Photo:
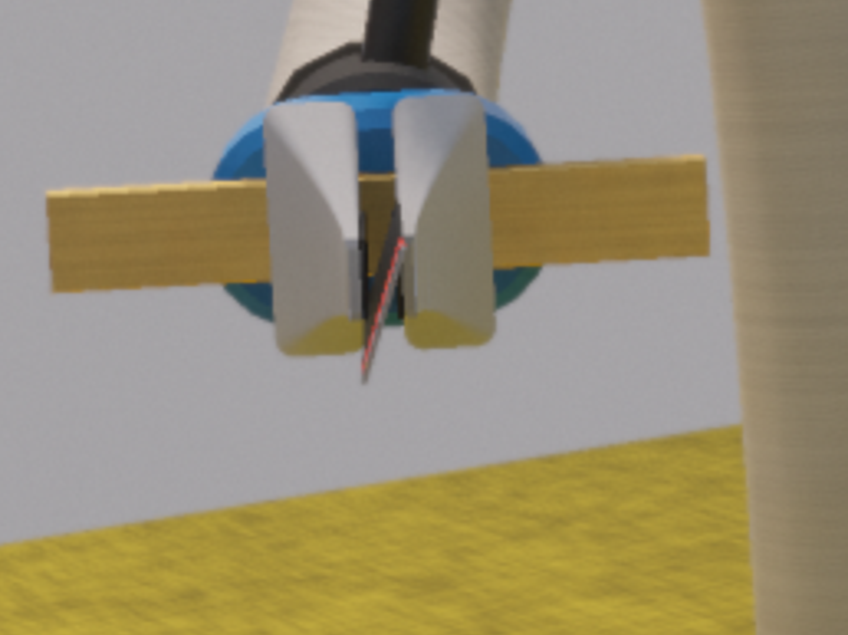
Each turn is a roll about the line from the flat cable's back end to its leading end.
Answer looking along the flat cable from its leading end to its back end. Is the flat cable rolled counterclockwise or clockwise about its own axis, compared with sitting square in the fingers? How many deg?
19 deg clockwise

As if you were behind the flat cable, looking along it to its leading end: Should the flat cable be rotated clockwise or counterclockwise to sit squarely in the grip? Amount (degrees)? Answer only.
19 deg clockwise

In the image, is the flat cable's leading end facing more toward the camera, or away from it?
Toward
